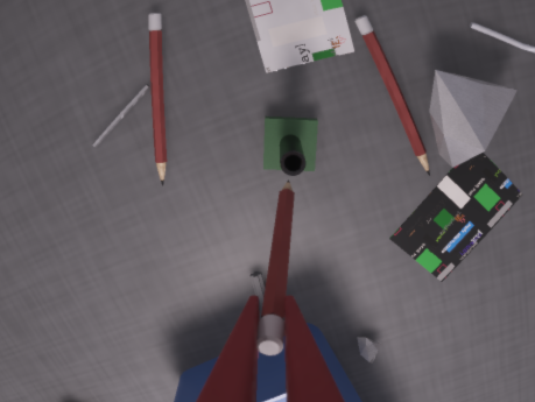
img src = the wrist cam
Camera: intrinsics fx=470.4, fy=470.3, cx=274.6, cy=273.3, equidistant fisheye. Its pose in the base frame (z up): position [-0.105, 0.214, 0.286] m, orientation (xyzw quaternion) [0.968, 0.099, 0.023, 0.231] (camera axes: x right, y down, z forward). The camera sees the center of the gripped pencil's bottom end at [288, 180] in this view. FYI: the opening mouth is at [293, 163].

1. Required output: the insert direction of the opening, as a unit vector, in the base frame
[0.00, 0.00, -1.00]

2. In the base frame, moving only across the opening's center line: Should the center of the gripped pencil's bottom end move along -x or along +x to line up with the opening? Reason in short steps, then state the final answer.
Move right ≈ 2.7 mm, along [0.98, 0.20, 0.00]
Move down in the image ≈ -4.5 mm, along [0.20, -0.98, 0.00]
x: 2.7 × 0.98 + -4.5 × 0.2 = 1.7 mm
Final answer: +x

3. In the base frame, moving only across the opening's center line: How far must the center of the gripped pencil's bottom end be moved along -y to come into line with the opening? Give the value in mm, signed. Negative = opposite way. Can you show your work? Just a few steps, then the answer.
Move right ≈ 2.7 mm, along [0.98, 0.20, 0.00]
Move down in the image ≈ -4.5 mm, along [0.20, -0.98, 0.00]
y: 2.7 × 0.2 + -4.5 × -0.98 = 5.0 mm
Final answer: -5.0

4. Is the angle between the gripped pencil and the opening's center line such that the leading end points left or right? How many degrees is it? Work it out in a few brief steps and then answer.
Leading end at [288, 180]
50 mm back along its center line: [281, 237]
If it were straight, that would be at [291, 217]
The difference has a component of 9.5 px left
At about 2.69 px/mm, that's 9.5 / 2.69 = 3.5 mm
Its back end leans asin(3.5 / 50) = 4° that way, so its leading end points right
Final answer: 4° right

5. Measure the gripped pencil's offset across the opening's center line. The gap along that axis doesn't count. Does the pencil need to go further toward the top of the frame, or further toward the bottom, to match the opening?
Further toward the top

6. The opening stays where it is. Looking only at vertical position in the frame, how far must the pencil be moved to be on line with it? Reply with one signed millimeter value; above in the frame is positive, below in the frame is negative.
+4.5 mm

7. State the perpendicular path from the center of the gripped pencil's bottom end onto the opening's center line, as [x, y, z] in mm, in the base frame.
[1.7, 4.9, 0.0]

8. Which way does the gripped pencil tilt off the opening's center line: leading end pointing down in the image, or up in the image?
up

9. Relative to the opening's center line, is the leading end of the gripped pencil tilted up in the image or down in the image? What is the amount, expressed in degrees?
10° up

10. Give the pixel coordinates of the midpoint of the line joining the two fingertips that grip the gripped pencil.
[271, 308]

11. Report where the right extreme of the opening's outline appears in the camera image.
[301, 163]

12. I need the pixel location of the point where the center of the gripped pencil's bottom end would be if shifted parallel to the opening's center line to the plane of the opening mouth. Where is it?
[287, 172]
